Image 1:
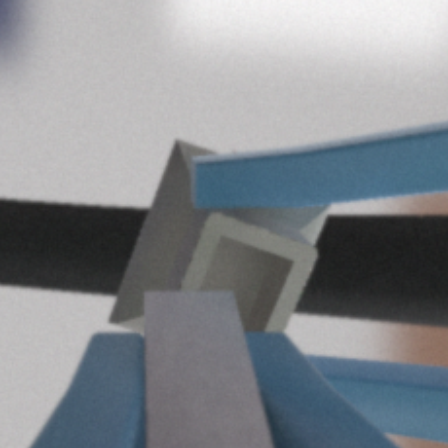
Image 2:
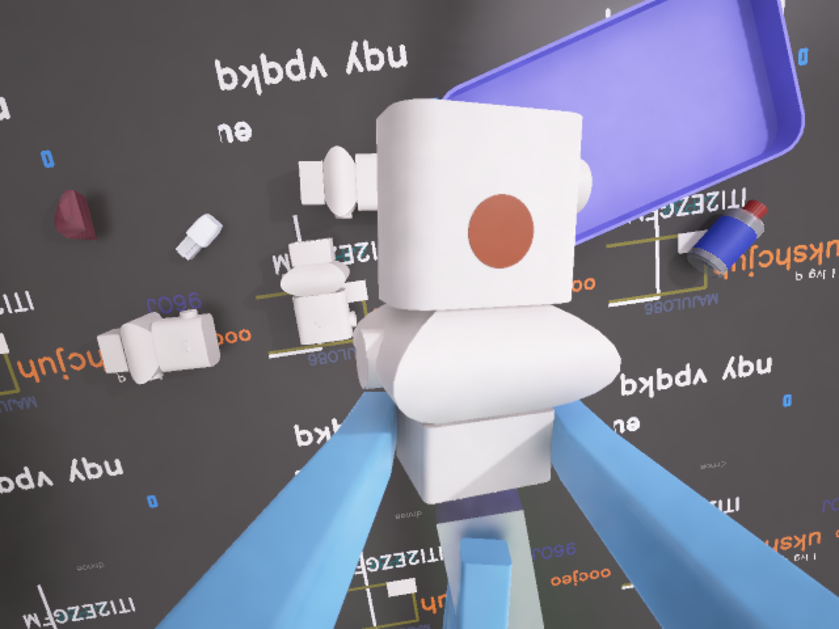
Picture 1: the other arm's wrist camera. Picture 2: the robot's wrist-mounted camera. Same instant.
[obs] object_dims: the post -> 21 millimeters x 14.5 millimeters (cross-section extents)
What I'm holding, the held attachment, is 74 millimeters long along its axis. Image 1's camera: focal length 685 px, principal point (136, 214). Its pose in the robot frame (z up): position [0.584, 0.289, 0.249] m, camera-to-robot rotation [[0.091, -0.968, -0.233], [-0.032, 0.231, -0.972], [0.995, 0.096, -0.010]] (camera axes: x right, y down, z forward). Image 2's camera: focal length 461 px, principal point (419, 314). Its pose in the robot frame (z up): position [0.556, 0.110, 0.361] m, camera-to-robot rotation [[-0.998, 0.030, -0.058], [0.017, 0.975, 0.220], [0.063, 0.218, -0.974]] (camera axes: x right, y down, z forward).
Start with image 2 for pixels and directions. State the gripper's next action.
Tilt the held attachment's tail end 11° left, pivoting on its leading end. Twist it 20° clockwise, as seen from its tail end. Shift the held attachment 11 mm farther from the camera. Then guide it straight on.
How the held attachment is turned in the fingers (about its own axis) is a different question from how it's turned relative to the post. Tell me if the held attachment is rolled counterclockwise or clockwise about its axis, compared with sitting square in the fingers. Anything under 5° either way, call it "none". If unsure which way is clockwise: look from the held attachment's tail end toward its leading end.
counterclockwise
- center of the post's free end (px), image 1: (186, 344)
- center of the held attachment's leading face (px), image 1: (236, 299)
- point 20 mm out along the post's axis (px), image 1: (179, 285)
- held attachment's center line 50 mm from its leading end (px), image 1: (207, 235)
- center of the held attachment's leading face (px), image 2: (469, 467)
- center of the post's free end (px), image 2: (476, 499)
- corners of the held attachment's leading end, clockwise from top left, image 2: (395, 454), (502, 437), (553, 481), (425, 506)
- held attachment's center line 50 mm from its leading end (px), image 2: (474, 242)
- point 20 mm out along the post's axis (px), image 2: (462, 427)
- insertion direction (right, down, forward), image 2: [0.20, 0.96, 0.18]
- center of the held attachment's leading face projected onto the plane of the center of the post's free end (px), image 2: (481, 525)
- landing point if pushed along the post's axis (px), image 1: (248, 345)
